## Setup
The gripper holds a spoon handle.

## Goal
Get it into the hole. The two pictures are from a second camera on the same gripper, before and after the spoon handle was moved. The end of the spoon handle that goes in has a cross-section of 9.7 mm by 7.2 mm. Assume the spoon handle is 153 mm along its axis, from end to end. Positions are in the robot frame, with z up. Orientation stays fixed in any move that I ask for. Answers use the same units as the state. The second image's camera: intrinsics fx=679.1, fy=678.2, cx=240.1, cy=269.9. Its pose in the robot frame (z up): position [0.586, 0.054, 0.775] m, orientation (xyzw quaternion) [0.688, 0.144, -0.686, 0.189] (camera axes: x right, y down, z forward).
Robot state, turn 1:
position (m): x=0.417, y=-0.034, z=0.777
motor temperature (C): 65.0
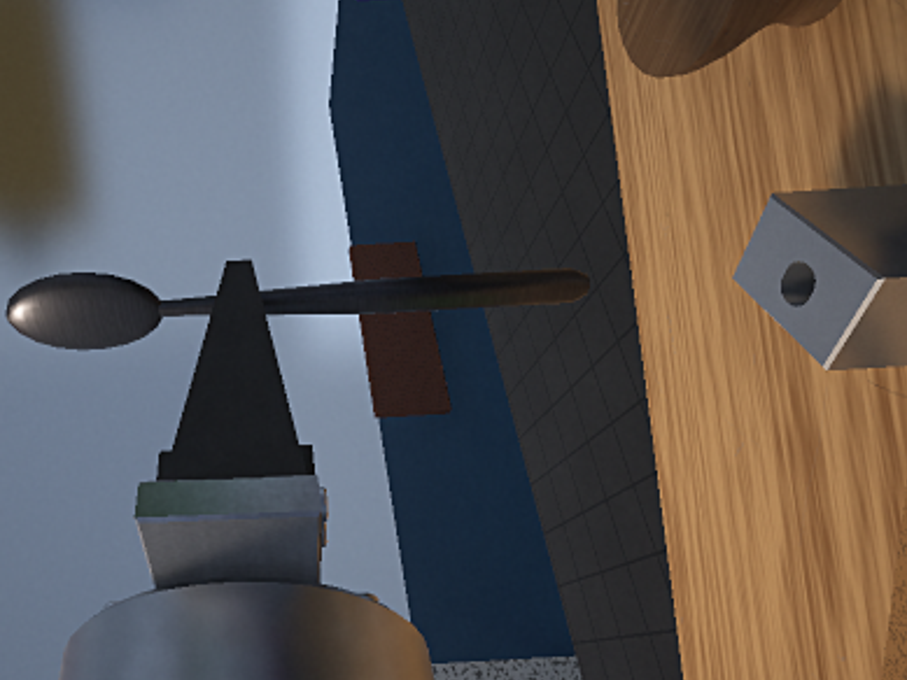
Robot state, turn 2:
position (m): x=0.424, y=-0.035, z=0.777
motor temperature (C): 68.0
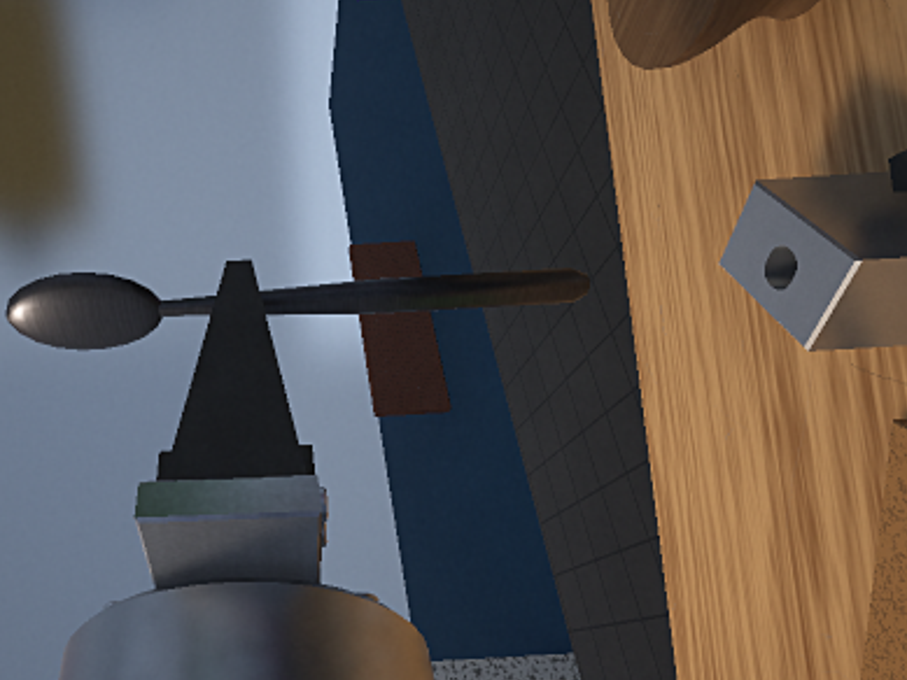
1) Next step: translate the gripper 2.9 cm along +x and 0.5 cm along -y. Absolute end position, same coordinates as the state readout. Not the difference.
x=0.453, y=-0.040, z=0.777
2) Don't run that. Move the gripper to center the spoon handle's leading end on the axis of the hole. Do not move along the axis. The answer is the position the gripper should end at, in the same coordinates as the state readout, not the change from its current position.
x=0.422, y=-0.035, z=0.777
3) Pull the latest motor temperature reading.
68.0 C
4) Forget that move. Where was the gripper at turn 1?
x=0.417, y=-0.034, z=0.777
